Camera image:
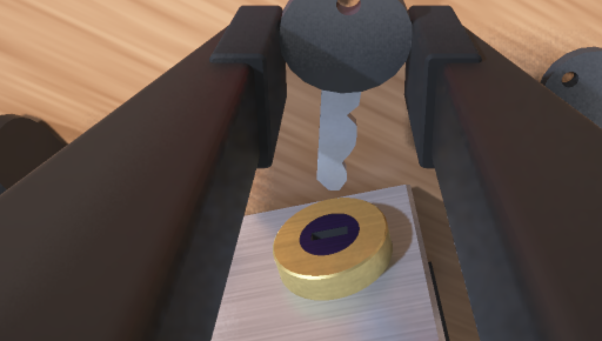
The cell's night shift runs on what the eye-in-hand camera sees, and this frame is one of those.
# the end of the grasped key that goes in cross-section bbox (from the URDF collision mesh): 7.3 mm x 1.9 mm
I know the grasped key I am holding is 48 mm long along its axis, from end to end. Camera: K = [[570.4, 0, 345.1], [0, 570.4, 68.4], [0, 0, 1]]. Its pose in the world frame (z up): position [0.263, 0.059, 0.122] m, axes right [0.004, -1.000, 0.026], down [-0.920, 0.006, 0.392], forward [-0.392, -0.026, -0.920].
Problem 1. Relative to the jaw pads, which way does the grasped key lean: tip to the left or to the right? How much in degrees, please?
4° left

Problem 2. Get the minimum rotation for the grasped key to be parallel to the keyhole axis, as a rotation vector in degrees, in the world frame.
[-3, 12, 16]

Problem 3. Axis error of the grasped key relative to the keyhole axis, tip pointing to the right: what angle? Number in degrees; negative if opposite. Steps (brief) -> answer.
Tip at [333, 186]
30 mm back along its center line: [343, 68]
If it were straight, that would be at [298, 55]
The difference has a component of 37.9 px to the right
At about 5.5 px/mm, that's 37.9 / 5.5 = 6.9 mm
Its back end leans asin(6.9 / 30) = 13° that way, so its tip points to the left
So: -13

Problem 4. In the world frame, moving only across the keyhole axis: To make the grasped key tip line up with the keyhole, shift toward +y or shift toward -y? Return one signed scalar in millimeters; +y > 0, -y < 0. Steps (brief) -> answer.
Move to the right ≈ -3.5 mm, along [0.21, -0.96, -0.16]
Move further from the camera ≈ 0.2 mm, along [-0.03, 0.16, -0.99]
y: -3.5 × -0.96 + 0.2 × 0.16 = 3.4 mm
So: 3.4

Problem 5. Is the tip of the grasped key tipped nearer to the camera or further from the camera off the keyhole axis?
further

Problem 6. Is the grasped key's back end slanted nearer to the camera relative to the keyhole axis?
yes

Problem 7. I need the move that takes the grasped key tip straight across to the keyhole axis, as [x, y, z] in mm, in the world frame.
[-0.8, 3.4, 0.3]

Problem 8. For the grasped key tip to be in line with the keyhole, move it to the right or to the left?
left

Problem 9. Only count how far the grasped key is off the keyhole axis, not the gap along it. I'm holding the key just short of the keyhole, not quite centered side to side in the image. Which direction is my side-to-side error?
Rightward.

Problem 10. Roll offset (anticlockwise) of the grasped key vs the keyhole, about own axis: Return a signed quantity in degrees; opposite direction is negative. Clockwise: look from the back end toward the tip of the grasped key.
-1

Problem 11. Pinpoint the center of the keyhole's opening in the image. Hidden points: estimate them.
[329, 233]

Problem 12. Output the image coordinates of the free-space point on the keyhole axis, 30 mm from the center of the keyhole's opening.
[294, 112]

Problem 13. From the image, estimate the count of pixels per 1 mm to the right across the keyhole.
4.7

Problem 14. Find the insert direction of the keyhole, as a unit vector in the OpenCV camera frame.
[0.21, 0.90, 0.39]

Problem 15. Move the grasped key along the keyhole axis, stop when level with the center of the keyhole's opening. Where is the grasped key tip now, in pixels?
[345, 229]
